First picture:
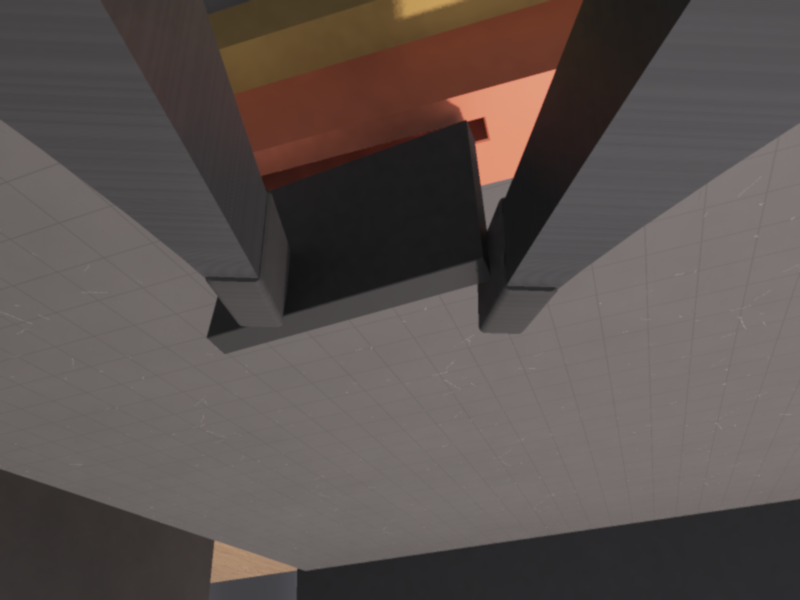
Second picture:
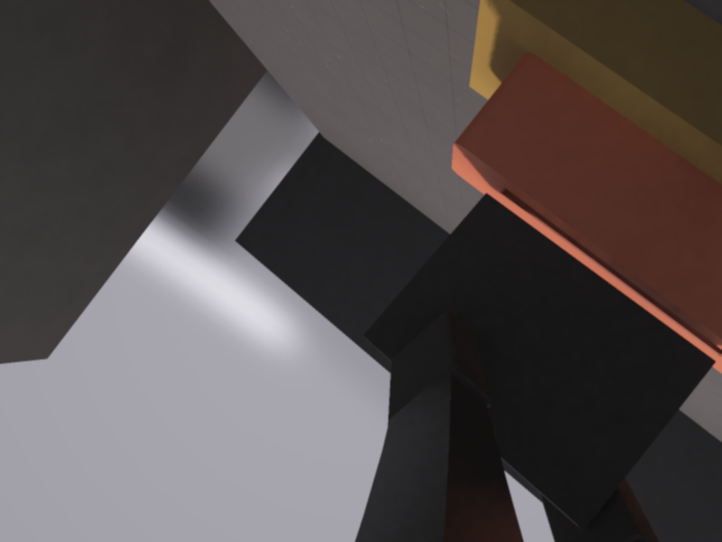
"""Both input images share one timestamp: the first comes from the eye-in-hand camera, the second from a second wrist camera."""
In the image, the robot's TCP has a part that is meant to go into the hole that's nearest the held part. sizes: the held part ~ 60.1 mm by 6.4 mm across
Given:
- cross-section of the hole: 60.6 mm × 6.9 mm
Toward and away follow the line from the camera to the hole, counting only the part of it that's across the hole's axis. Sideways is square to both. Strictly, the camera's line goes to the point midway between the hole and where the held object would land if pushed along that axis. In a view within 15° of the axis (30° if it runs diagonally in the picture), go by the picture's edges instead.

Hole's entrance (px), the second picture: (610, 270)
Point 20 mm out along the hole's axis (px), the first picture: (368, 221)
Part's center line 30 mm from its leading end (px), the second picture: (507, 375)
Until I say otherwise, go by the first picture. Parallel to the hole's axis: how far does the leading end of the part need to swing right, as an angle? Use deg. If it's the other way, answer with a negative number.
-4
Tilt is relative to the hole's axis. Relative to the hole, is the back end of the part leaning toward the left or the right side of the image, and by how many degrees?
Toward the left side, 4 degrees
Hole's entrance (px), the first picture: (366, 160)
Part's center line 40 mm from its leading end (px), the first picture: (343, 293)
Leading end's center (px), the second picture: (590, 274)
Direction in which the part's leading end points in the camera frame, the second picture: [0.66, -0.75, 0.09]
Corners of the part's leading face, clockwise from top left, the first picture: (243, 199), (466, 118), (475, 140), (257, 216)
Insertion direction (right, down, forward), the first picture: [-0.07, -0.83, 0.56]
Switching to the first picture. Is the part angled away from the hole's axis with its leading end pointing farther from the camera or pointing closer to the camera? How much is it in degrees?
Farther, 7 degrees
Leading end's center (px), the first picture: (354, 171)
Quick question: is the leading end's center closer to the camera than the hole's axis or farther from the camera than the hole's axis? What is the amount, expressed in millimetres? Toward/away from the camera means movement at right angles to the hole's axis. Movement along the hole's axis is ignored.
Farther, 0.3 mm
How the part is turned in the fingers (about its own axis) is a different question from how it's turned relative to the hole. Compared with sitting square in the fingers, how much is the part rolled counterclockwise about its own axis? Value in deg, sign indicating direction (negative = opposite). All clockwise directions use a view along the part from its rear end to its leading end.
26
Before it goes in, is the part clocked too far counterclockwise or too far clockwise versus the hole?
counterclockwise
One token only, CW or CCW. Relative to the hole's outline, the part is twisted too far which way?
CCW
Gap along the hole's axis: 3.4 mm
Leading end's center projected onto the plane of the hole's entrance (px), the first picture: (353, 161)
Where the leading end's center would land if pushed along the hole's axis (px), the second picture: (600, 262)
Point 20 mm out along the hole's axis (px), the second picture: (554, 339)
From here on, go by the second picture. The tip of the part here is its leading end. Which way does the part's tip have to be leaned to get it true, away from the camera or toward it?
Toward
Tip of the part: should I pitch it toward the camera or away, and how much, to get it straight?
Toward, 8°
